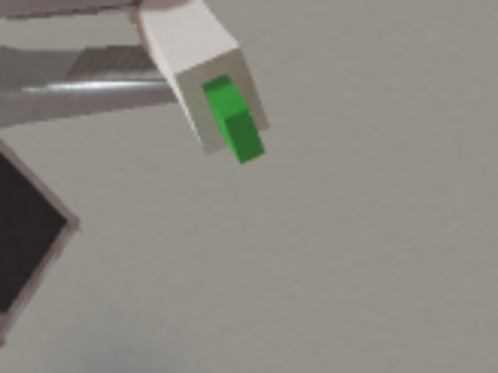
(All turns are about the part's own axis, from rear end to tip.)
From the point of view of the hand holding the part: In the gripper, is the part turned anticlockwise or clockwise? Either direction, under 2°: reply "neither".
Anticlockwise

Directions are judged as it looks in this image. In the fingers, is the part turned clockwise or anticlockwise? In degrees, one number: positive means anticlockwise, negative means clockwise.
-16
